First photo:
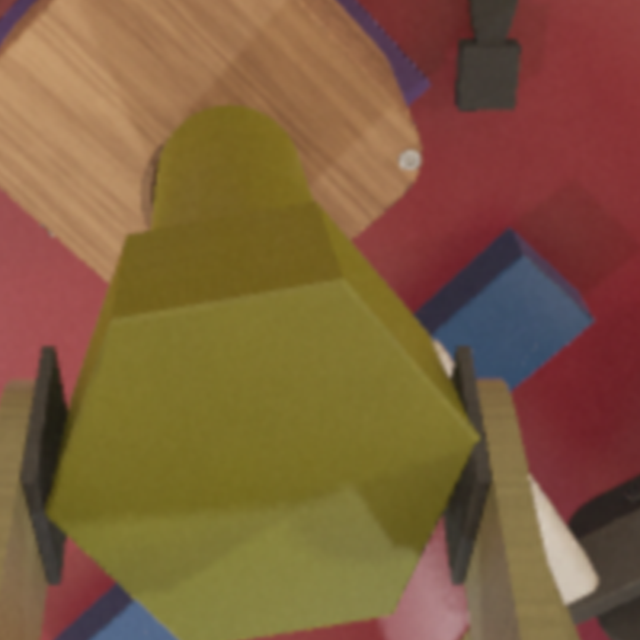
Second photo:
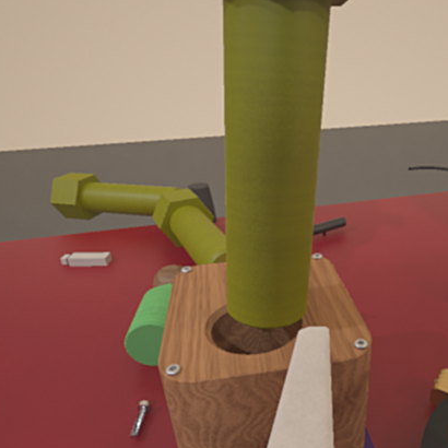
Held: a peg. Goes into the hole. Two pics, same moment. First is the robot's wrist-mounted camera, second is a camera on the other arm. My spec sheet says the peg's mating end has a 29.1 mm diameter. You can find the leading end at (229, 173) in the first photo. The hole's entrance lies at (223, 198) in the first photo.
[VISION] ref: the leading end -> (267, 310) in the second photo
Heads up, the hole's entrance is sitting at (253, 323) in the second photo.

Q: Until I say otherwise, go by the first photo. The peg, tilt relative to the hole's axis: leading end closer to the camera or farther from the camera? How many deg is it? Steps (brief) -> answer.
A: If it were straight, the peg would be seen about 20° from end-on
It's seen about 14° from end-on
Its back end leans 20 - 14 = 6° closer to the camera, so its leading end points farther from the camera
=> Farther, 6°

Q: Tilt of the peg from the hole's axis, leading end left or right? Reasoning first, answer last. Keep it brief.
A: Leading end at (229, 173)
50 mm back along its center line: (237, 249)
If it were straight, that would be at (227, 278)
The difference has a component of 9.1 px right
At about 6.02 px/mm, that's 9.1 / 6.02 = 1.5 mm
Its back end leans asin(1.5 / 50) = 2° that way, so its leading end points left
=> Left

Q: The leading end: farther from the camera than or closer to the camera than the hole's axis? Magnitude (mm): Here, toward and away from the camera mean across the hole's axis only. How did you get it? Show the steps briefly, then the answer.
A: The first photo: leading end at (229, 173), hole at (223, 198)
The second photo: leading end at (267, 310), hole at (253, 323)
Let g be the gap along the axis, d the offset away from the first photo's camera, and s the offset to the right in the first photo
s ≈ 1.0 mm
In the first photo it looks -5.1 mm out along the axis: 0.37 g + 0.93 d - 0.01 s = -5.1
In the second photo it looks 4.0 mm out along the axis: 0.82 g - 0.41 d - 0.4 s = 4.0
Solving: g = 2.2 mm, d = -6.3 mm
=> Closer, 6.3 mm

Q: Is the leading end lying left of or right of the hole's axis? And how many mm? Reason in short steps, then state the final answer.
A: Leading end at (229, 173), hole at (223, 198)
Gap along the axis ≈ 2.2 mm
Pushed straight in, it lands at (229, 170)
Its miss has a component of 5.0 px right
Scale that way ≈ 4.82 px/mm
Offset = 5.0 / 4.82 = 1.0 mm
=> Right, 1.0 mm

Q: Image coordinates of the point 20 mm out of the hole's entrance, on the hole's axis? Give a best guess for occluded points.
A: (222, 236)

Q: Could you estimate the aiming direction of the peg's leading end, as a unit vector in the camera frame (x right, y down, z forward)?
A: [-0.05, -0.39, 0.92]

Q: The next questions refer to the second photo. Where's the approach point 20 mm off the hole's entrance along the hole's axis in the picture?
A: (249, 274)

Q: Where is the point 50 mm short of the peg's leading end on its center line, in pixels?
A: (271, 173)

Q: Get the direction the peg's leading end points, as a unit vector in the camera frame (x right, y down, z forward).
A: [-0.06, 0.91, 0.42]

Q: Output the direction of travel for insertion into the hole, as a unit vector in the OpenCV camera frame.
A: [0.02, 0.88, 0.48]

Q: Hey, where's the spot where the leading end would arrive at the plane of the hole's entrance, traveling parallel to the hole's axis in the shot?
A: (267, 315)

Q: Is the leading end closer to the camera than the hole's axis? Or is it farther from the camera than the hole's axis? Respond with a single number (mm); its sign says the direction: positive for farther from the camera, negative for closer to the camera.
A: 3.9

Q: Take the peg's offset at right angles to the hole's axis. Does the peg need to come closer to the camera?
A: Yes.
